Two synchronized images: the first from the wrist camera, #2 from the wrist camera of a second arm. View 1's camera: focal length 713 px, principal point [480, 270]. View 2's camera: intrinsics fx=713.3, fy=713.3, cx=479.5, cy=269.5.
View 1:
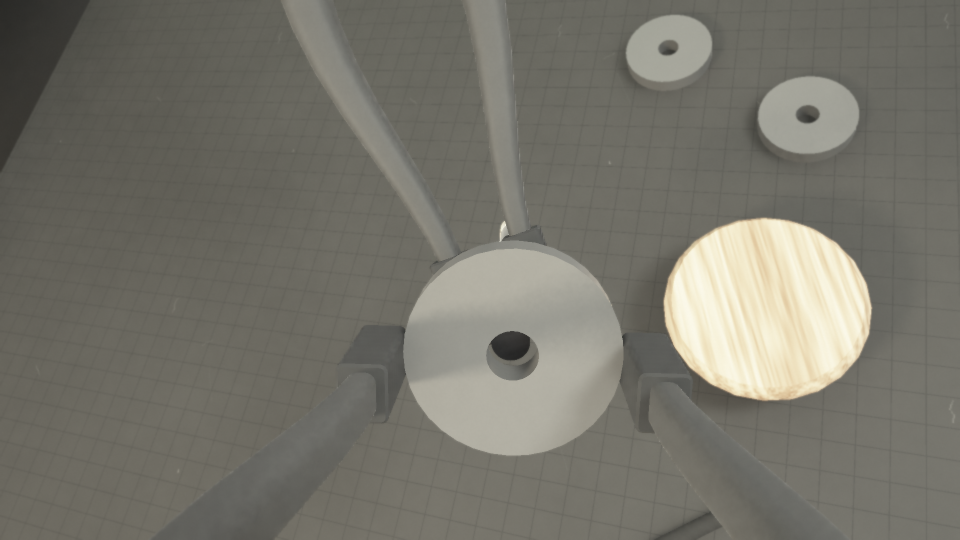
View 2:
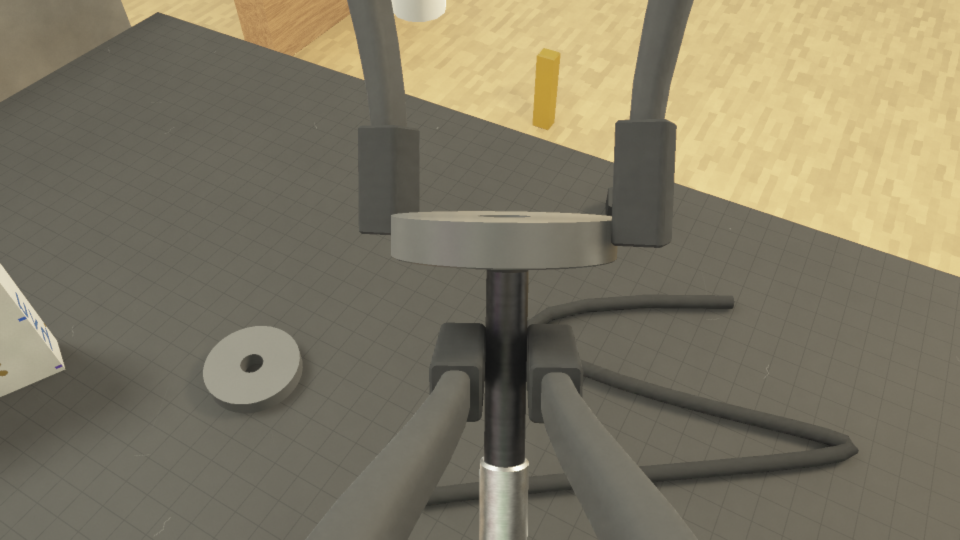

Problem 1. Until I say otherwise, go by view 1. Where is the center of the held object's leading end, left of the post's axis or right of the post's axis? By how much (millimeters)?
0 mm
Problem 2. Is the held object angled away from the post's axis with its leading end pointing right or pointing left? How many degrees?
0°
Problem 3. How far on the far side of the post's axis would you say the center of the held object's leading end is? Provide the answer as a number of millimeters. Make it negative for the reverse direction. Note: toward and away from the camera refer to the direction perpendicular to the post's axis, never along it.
-1
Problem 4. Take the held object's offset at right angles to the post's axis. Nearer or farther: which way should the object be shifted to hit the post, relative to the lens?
Farther
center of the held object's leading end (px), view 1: [512, 342]
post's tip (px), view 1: [510, 342]
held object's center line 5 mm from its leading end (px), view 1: [512, 350]
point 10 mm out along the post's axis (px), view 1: [510, 359]
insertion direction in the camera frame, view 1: [0.05, -0.25, 0.97]
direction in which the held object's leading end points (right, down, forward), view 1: [0.05, -0.25, 0.97]
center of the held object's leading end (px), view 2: [503, 256]
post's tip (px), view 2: [507, 270]
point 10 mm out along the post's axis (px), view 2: [508, 220]
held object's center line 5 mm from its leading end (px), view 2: [503, 231]
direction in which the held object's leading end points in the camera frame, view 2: [-0.01, 0.99, 0.12]
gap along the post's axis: 3 mm
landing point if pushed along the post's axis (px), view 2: [503, 270]
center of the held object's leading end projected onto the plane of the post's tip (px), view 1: [512, 337]
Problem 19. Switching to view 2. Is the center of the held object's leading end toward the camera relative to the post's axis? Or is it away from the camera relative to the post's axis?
toward
